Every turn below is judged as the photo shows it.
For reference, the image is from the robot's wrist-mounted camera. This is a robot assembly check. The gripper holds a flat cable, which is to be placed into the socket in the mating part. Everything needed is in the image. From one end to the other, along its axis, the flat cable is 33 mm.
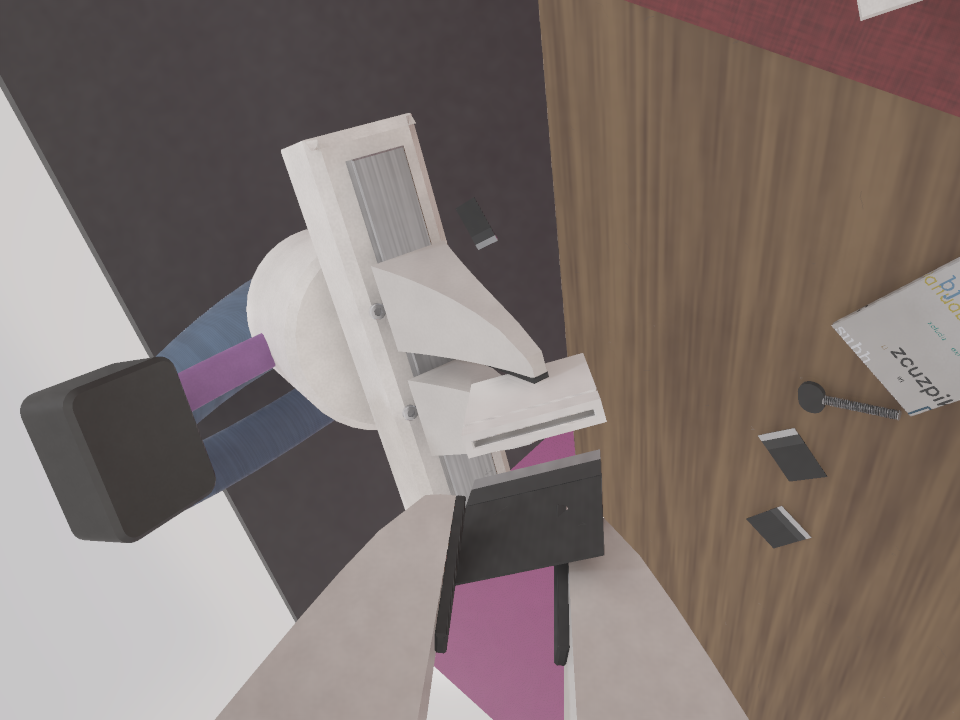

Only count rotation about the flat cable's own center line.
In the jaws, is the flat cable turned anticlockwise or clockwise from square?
Anticlockwise
